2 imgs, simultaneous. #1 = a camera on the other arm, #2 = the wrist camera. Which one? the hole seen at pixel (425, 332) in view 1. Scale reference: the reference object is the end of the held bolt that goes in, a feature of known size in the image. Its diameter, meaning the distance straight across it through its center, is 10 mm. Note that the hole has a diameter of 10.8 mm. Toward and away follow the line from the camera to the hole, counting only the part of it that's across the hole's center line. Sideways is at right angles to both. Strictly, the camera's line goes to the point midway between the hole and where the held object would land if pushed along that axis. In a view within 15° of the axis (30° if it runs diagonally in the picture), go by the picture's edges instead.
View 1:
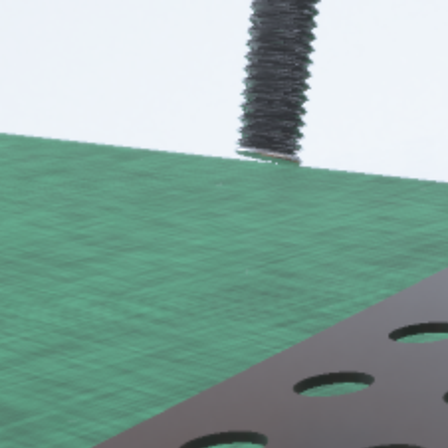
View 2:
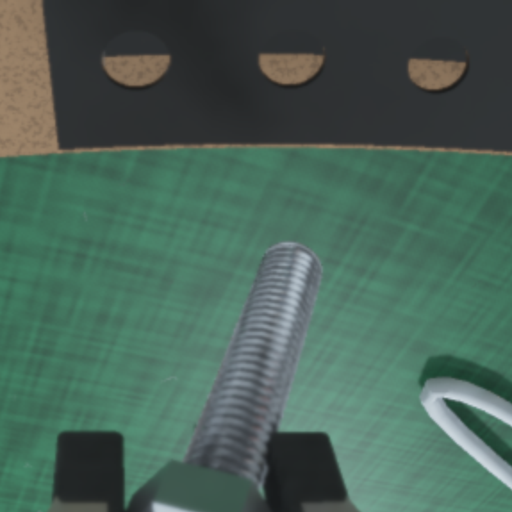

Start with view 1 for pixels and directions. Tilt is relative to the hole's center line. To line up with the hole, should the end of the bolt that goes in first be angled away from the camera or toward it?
away

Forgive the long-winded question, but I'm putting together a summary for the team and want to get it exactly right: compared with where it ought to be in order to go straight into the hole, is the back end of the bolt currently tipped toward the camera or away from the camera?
Away

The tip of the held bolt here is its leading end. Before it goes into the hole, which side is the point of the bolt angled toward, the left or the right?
It's angled toward the left.

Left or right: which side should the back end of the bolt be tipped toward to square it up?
Left

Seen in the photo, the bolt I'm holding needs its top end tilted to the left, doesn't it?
Yes

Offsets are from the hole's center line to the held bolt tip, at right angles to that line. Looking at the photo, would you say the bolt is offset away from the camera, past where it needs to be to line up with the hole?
Yes

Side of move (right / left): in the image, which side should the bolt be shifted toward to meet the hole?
Right

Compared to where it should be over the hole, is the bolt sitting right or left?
left

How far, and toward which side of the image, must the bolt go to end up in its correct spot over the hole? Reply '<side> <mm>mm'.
right 19.0mm
